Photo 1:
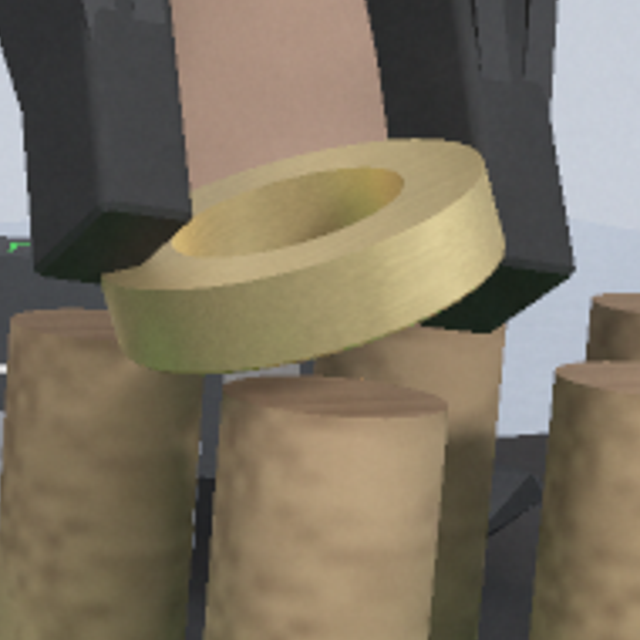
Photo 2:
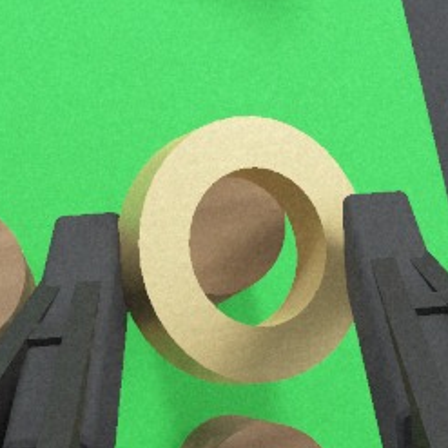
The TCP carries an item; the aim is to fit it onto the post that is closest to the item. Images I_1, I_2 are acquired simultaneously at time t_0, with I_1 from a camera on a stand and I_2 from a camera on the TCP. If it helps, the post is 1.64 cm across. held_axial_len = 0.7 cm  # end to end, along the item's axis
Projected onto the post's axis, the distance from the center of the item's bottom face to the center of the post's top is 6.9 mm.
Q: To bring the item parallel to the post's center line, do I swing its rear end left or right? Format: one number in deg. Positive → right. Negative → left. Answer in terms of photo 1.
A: 19
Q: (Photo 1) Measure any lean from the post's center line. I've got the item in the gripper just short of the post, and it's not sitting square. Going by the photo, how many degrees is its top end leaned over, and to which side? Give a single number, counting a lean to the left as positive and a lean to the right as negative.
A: 19°
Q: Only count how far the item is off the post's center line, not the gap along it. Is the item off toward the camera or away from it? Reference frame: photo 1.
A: away
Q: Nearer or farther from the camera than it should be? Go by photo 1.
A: farther
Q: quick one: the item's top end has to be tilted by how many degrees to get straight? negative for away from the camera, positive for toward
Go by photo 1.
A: -11°
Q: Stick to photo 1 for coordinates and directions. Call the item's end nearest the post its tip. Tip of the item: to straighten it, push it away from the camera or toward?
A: Toward
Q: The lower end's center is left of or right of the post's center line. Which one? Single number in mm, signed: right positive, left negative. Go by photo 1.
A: -2.4
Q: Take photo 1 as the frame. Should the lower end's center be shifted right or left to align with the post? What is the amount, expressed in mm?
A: 2.4 mm right
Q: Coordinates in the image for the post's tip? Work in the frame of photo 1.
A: (334, 396)
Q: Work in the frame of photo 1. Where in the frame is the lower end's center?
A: (309, 294)
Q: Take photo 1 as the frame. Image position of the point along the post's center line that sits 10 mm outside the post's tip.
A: (345, 260)
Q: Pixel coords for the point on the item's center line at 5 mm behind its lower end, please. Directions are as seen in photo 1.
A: (292, 232)
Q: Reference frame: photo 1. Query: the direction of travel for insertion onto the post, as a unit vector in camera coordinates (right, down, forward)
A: [-0.05, 0.98, 0.18]
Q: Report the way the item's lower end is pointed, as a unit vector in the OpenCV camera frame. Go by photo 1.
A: [0.30, 0.91, 0.29]
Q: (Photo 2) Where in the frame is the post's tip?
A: (219, 224)
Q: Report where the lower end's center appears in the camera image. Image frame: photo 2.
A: (231, 252)
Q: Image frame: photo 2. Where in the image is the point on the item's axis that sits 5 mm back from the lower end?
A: (252, 247)
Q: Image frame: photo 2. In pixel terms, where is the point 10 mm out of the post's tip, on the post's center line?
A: (228, 214)
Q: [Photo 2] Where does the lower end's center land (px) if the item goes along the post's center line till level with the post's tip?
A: (225, 257)
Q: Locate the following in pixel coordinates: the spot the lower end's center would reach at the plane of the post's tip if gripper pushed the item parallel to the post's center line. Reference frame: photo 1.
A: (302, 386)
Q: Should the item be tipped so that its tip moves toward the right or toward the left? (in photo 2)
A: Its tip should move toward the right.
